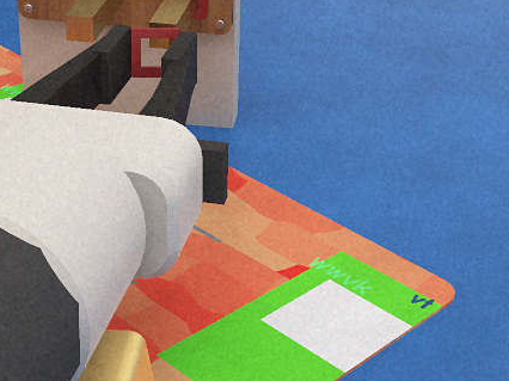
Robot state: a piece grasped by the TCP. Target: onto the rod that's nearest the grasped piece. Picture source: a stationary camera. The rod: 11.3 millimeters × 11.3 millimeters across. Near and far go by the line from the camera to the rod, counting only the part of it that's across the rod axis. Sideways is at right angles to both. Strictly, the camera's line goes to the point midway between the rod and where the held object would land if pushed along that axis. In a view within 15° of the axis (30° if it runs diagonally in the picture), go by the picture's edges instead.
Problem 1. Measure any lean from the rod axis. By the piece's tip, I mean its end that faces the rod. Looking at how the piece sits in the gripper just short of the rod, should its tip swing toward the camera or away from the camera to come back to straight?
Its tip should swing 25° toward the camera.
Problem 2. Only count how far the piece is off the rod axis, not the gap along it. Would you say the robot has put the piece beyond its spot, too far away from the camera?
No
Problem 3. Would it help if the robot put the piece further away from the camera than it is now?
Yes
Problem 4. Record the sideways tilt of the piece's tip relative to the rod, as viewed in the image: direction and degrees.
Left, 10°
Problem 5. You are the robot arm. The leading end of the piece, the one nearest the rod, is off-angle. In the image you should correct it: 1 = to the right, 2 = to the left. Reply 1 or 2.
1
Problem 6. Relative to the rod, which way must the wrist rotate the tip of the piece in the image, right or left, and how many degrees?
Right, 10 degrees
